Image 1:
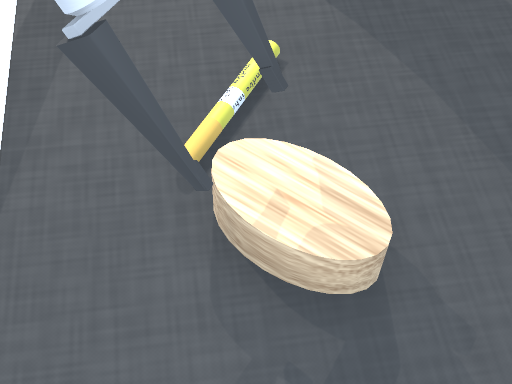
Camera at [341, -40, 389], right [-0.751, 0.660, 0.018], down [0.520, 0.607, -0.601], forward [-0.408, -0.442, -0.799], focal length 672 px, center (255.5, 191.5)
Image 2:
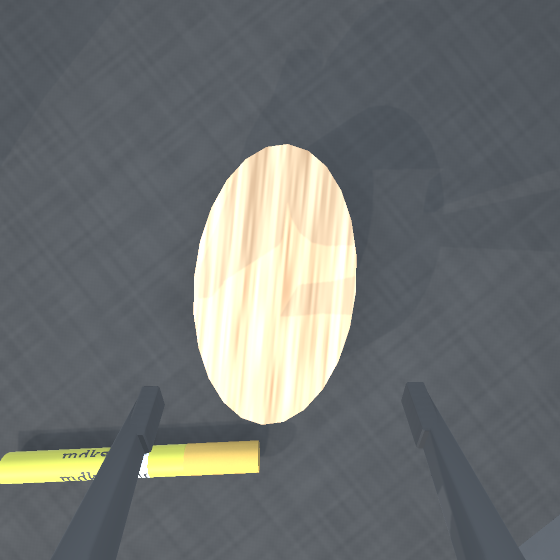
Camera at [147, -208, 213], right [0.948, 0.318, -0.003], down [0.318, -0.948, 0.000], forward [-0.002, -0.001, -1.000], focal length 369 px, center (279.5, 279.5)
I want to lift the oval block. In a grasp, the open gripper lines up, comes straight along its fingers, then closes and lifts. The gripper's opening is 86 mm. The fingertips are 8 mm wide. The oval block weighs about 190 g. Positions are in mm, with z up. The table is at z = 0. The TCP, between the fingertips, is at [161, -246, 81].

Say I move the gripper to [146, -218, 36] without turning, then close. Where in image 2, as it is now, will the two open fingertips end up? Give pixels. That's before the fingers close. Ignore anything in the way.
[181, 300] and [360, 297]

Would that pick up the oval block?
Yes

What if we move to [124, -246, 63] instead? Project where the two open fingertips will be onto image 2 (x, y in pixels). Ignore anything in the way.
[92, 352] and [303, 349]

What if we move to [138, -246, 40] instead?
[144, 352] and [327, 349]

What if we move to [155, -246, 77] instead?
[152, 386] and [385, 383]

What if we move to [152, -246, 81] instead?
[139, 387] and [379, 383]
